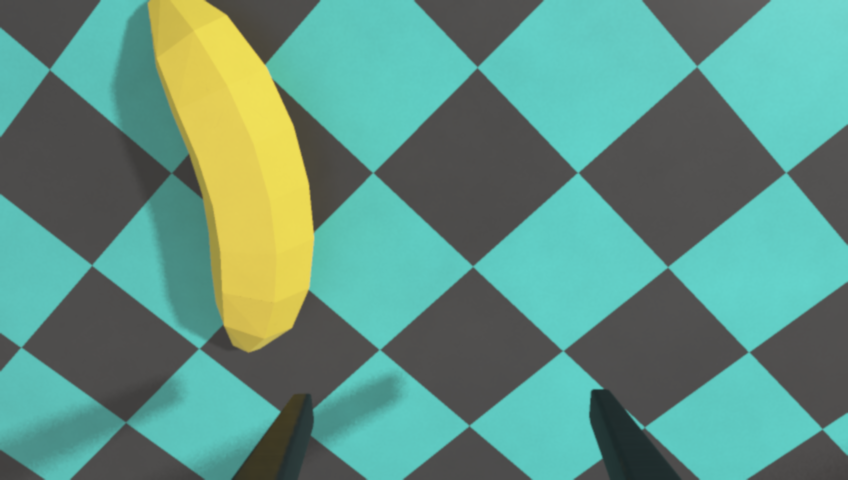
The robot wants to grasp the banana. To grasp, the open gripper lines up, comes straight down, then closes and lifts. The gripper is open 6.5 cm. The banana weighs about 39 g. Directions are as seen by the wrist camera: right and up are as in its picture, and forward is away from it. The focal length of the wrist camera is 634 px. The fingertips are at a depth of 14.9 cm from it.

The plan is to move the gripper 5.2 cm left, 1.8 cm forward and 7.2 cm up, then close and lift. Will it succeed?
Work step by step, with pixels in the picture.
Open fingertips: (126, 118) and (371, 110)
Their height above the table: 0.6 cm
Way in: clear.
The fingers overlap it by 1.8 cm from their tips.
Width at the pads: 3.0 cm
Once gripped, the pads press on it head-on.
Weight: about 39 g
Center of mass: (243, 189), 1.8 cm horizontally from the middle of where it's gripped
The pads can hold that.
Answer: Yes.
